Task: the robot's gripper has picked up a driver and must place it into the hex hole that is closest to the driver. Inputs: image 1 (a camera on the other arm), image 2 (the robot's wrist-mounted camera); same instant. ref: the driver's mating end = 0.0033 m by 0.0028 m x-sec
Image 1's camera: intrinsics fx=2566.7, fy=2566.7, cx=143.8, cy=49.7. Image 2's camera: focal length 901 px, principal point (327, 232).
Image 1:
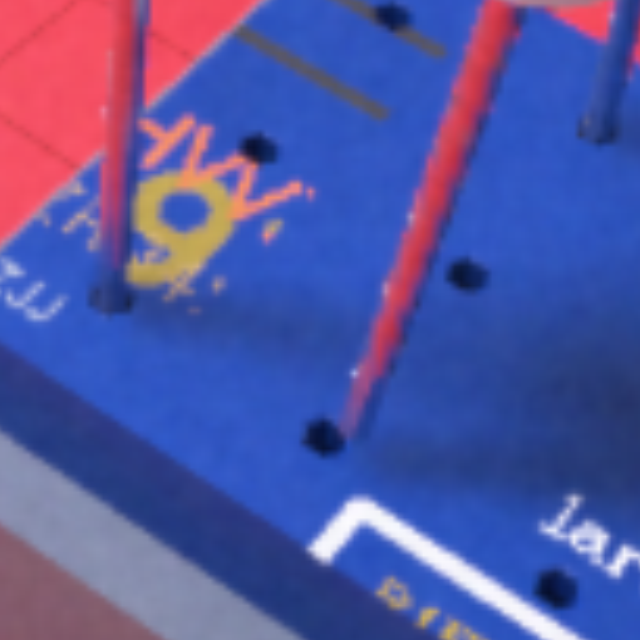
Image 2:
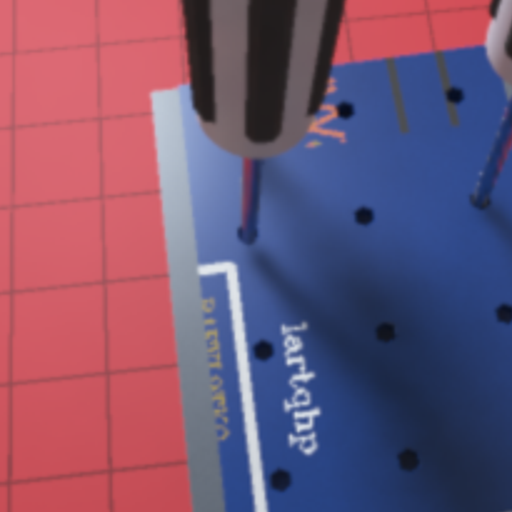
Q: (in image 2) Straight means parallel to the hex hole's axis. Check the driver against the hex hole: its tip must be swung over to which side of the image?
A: Right
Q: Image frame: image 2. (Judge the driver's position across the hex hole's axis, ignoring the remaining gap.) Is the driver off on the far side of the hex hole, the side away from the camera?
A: No
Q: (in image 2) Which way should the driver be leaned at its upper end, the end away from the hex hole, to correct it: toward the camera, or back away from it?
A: Back away from it
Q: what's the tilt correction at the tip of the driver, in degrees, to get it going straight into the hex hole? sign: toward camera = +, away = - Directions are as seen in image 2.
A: +4.2°
